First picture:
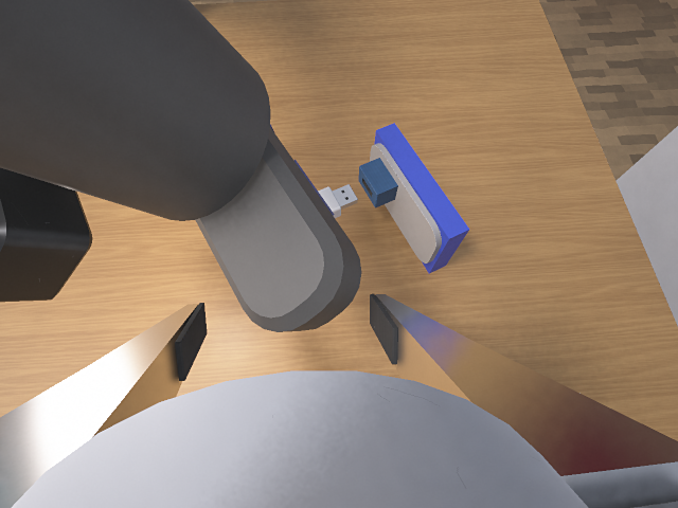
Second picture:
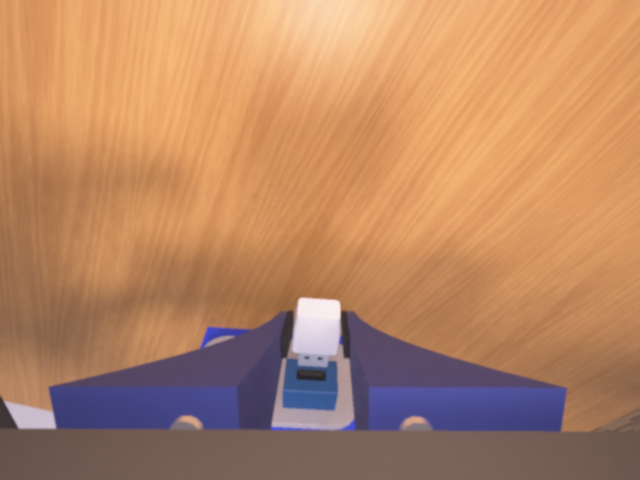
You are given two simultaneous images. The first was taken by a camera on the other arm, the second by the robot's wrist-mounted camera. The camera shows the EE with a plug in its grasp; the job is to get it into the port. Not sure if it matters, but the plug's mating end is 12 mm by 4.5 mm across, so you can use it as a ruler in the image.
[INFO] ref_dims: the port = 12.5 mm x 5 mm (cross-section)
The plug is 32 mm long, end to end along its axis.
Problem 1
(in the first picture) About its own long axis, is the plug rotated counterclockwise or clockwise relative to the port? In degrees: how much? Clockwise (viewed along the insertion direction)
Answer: 0 deg
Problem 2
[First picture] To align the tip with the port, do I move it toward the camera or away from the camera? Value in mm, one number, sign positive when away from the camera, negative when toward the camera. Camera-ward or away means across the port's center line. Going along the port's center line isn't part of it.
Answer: 0
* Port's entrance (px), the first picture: (367, 187)
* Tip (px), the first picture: (353, 193)
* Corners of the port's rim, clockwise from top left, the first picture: (362, 177), (372, 193), (371, 197), (362, 182)
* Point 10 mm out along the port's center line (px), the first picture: (352, 193)
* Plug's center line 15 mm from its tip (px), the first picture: (330, 202)
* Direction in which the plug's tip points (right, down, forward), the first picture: [0.90, -0.40, 0.17]
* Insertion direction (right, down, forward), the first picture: [0.90, -0.40, 0.17]
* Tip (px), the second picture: (312, 361)
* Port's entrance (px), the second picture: (311, 374)
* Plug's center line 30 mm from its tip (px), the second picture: (318, 312)
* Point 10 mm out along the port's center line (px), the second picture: (312, 361)
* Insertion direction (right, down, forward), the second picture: [-0.08, 0.80, 0.59]
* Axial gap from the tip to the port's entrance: 9 mm
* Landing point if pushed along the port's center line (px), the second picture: (311, 374)
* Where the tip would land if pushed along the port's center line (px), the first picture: (367, 187)
